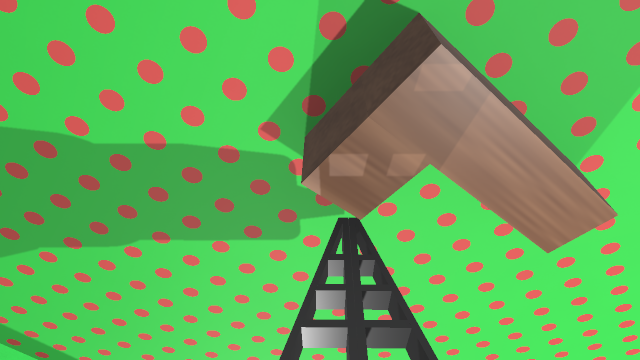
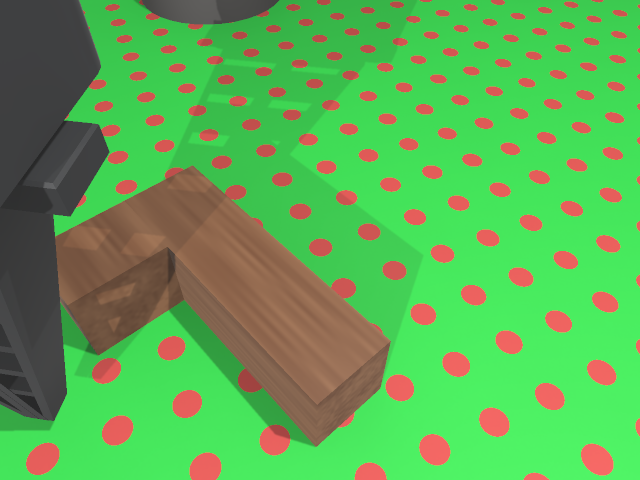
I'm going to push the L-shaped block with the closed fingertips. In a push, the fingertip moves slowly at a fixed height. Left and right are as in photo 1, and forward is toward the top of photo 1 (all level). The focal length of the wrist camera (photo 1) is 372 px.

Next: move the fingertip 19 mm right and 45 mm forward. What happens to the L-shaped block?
It slides, and turns clockwise by about 20° (seen from above).

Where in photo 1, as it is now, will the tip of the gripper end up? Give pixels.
[408, 135]
